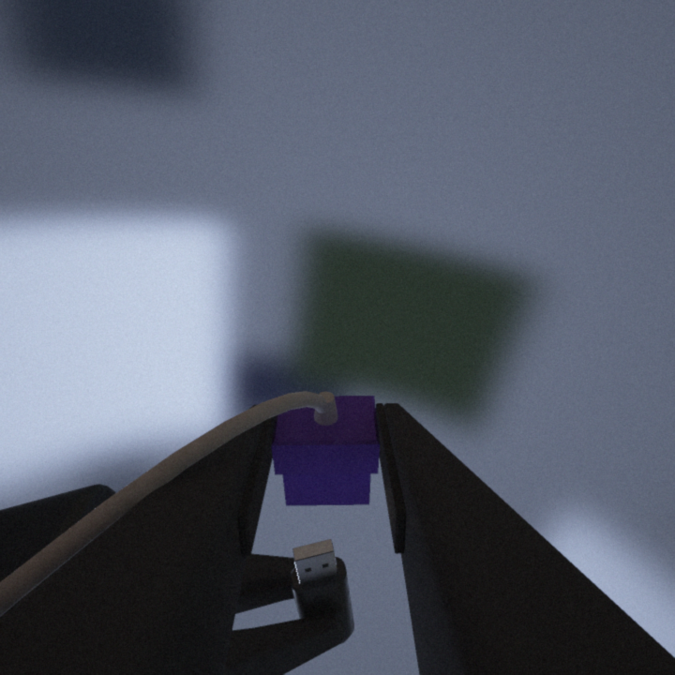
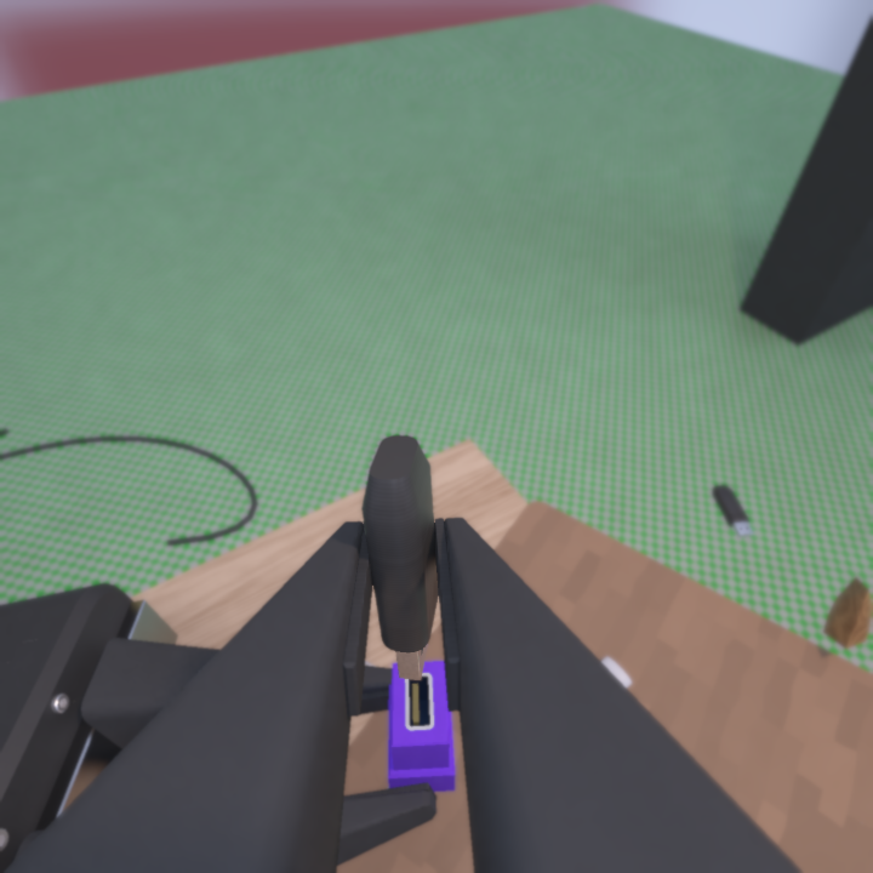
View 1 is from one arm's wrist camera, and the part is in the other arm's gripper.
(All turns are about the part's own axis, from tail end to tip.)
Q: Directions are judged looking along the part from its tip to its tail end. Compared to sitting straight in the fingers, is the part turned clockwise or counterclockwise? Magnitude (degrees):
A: Counterclockwise, 12°
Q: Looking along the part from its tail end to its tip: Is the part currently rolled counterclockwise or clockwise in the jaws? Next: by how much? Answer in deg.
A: Clockwise, 12°
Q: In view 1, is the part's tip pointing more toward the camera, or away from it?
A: Toward
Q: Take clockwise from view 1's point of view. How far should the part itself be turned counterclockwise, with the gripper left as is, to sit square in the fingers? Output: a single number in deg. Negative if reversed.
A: -12
